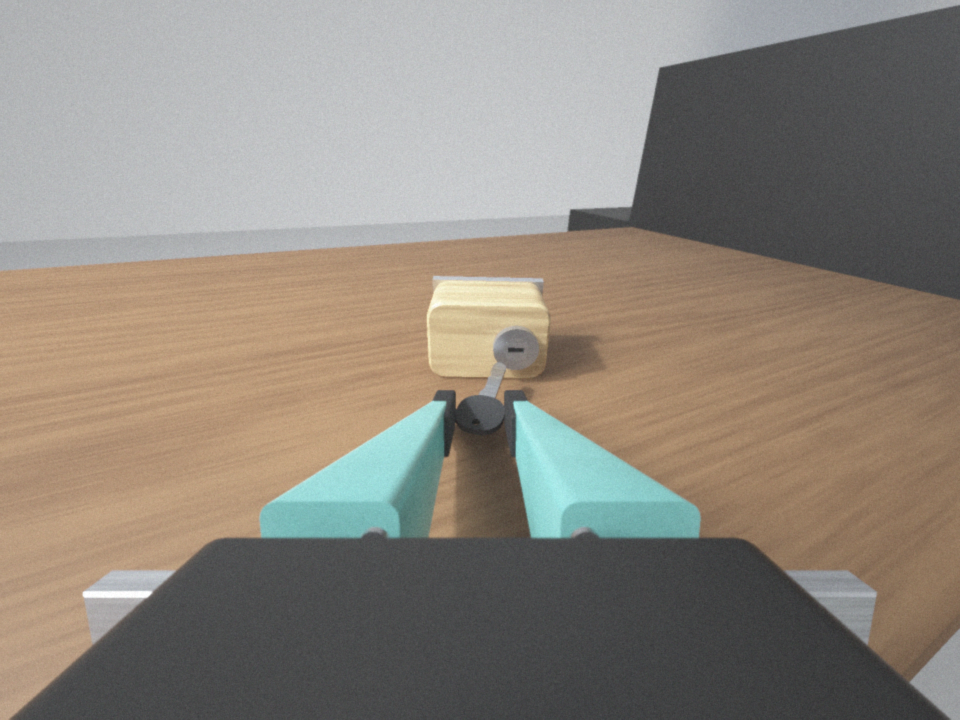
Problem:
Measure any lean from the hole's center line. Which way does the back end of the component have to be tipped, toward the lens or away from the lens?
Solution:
Toward the lens
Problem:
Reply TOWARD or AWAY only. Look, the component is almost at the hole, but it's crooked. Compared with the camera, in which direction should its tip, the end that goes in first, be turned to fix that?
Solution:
AWAY
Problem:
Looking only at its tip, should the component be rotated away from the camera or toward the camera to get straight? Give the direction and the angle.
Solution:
Away from the camera, 6°
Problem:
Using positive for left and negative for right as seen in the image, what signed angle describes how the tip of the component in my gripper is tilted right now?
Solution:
-17°
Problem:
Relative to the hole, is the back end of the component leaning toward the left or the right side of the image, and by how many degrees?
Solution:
Toward the left side, 17 degrees
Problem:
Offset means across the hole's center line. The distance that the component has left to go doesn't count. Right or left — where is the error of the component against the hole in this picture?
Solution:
Left
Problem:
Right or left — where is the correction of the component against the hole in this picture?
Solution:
Right
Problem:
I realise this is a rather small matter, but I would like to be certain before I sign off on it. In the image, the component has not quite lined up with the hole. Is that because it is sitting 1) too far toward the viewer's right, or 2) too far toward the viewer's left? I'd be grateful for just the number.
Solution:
2
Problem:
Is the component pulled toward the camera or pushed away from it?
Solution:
pushed
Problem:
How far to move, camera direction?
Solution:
2.8 mm toward the camera.
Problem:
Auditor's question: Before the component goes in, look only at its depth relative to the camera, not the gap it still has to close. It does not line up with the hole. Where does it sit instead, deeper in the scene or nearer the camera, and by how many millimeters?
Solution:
Deeper in the scene, 2.8 mm
